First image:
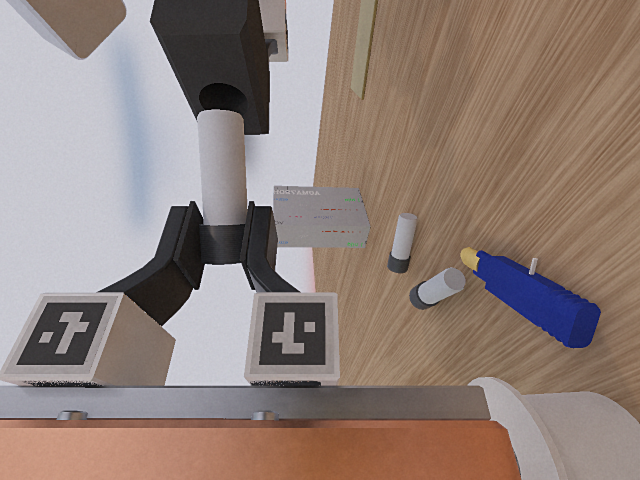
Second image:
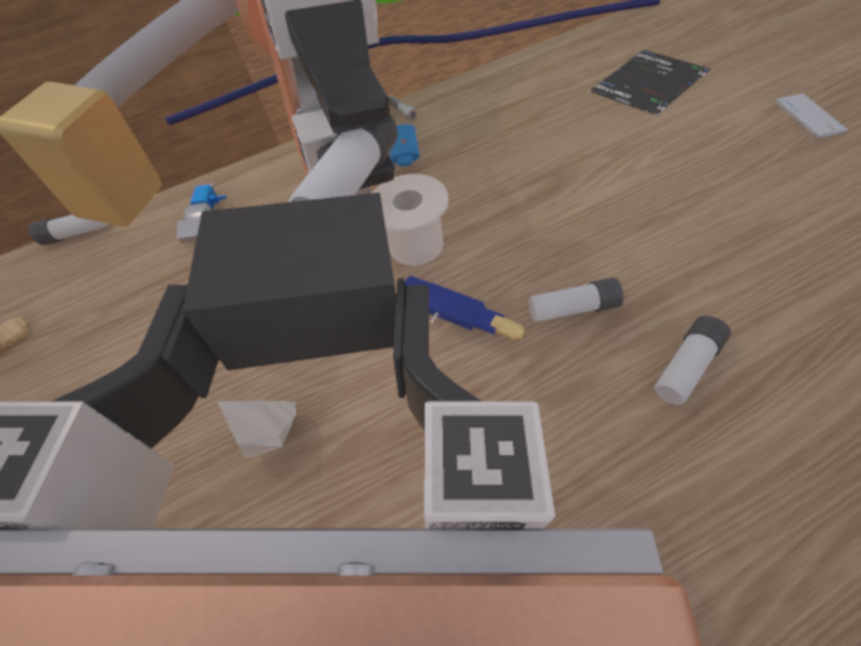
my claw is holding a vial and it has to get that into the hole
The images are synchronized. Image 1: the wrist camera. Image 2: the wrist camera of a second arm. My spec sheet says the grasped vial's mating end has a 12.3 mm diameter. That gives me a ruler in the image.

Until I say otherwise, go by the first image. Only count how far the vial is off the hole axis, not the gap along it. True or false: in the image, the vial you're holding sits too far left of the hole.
True

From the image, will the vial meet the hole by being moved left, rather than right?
No

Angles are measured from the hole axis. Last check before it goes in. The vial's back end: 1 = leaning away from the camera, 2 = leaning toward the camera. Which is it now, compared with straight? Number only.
1

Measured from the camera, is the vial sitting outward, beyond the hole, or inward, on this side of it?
Inward

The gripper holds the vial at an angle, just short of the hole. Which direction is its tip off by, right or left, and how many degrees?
Left, 8 degrees

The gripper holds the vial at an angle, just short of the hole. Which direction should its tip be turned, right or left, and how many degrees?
Right, 8 degrees

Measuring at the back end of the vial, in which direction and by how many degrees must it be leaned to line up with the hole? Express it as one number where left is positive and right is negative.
+8°
